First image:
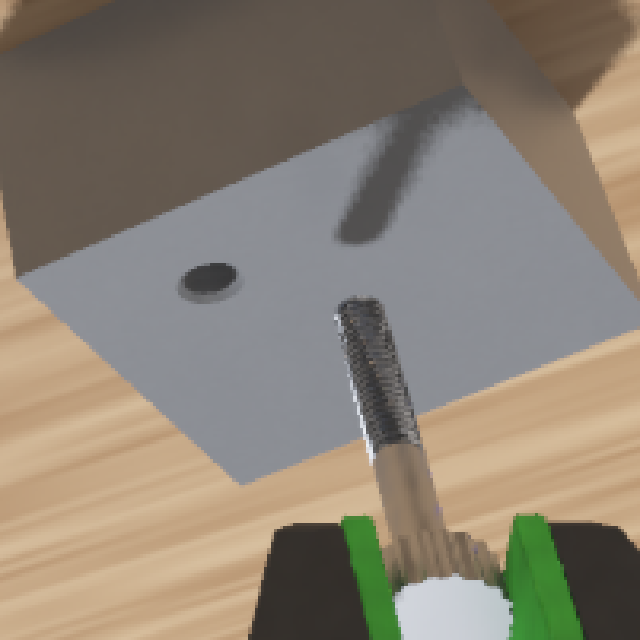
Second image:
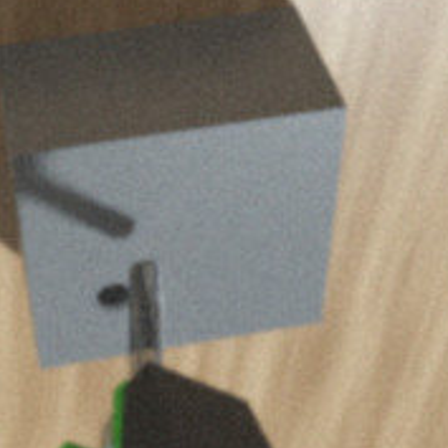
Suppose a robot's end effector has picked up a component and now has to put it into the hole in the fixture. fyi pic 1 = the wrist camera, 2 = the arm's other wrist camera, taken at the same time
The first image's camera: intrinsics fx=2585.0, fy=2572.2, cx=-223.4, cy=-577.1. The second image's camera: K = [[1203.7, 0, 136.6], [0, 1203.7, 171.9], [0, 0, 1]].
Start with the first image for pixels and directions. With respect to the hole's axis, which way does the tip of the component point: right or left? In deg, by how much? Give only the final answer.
right, 1 degree
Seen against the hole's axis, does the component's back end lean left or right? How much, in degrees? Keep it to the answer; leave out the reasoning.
left, 1 degree
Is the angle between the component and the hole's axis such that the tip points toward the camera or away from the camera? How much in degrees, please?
away, 11 degrees
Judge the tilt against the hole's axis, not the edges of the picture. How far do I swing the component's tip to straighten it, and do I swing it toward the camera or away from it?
11°, toward the camera
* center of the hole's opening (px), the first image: x=210, y=283
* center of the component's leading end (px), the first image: x=359, y=312
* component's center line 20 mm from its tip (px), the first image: x=440, y=613
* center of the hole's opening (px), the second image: x=114, y=298
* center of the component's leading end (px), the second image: x=145, y=270
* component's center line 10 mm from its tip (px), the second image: x=146, y=355
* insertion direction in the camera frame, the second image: [-0.19, -0.66, 0.73]
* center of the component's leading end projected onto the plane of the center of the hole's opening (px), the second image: x=137, y=239
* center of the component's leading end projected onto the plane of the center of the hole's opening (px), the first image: x=342, y=254
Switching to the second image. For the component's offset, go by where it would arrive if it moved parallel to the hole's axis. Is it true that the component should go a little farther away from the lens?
Yes
